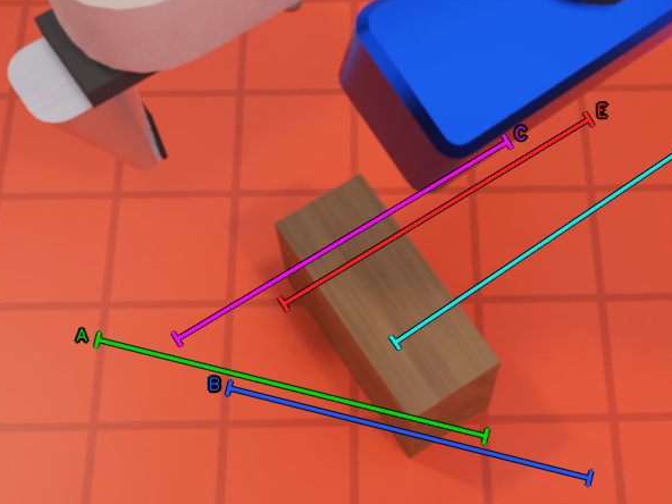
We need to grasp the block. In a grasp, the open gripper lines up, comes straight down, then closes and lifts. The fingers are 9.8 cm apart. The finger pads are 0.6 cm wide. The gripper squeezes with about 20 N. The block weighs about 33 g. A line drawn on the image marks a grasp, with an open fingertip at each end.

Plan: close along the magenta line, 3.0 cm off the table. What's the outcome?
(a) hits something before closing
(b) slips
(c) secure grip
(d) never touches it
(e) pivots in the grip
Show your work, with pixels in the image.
Open fingertips: [177, 339] and [507, 141]
Way in: clear.
The fingers overlap it by 0.6 cm from their tips.
Width at the pads: 2.4 cm
Once gripped, the pads press on it head-on.
Weight: about 33 g
Center of mass: [385, 317], 1.9 cm horizontally from the middle of where it's gripped
The pads can hold that.
Answer: c
